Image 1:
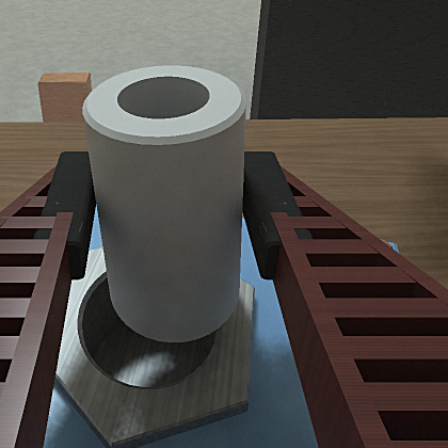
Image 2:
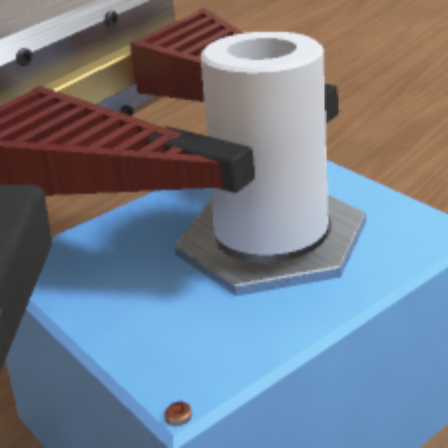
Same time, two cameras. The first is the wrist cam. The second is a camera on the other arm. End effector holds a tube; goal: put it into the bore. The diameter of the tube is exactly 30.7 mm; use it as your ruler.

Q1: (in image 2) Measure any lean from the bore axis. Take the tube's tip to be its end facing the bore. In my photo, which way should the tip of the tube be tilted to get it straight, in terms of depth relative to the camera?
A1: Away from the camera

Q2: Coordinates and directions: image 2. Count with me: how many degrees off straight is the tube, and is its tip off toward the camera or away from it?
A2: 2.1 degrees, toward the camera.

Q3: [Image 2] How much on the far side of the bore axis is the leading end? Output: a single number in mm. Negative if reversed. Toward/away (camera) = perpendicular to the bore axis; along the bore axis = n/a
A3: -7.4

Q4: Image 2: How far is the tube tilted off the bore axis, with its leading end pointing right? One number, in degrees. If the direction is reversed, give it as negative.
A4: -1.9
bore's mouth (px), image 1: (149, 313)
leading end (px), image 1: (173, 280)
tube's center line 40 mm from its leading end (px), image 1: (165, 137)
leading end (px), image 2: (271, 224)
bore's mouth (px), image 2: (271, 227)
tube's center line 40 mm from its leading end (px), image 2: (263, 83)
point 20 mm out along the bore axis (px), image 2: (266, 163)
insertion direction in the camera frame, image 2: [0.06, 0.93, 0.36]
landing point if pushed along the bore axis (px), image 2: (272, 242)
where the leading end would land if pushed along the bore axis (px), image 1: (173, 297)
